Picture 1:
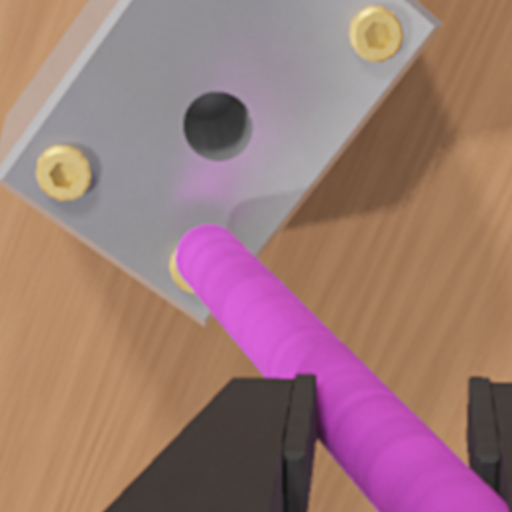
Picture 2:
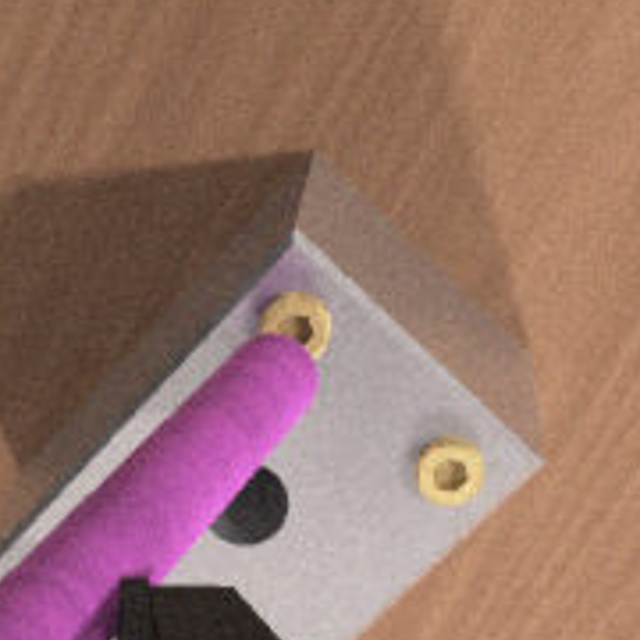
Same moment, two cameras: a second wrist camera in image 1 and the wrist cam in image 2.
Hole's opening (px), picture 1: (218,126)
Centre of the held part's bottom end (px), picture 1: (208,257)
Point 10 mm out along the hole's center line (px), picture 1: (224,148)
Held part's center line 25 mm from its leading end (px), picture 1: (275,329)
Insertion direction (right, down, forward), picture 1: [-0.21, -0.46, 0.86]
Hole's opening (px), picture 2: (244,503)
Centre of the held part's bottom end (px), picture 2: (273,378)
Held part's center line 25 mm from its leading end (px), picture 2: (178,480)
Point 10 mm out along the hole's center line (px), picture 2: (233,546)
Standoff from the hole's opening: 5.9 mm
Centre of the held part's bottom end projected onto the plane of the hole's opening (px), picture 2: (278,357)
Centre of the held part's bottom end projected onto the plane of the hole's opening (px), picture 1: (205,241)
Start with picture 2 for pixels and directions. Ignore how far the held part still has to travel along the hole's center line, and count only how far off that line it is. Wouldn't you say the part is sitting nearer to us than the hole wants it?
Yes
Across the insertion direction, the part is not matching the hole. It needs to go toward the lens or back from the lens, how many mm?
Back from the lens, 13.0 mm.
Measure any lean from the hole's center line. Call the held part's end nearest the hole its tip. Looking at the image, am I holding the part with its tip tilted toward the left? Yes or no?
No
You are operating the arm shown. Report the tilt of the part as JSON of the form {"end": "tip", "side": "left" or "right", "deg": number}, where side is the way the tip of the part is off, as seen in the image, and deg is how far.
{"end": "tip", "side": "right", "deg": 11}
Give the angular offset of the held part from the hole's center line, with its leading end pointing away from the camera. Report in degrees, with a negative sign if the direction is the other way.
-2
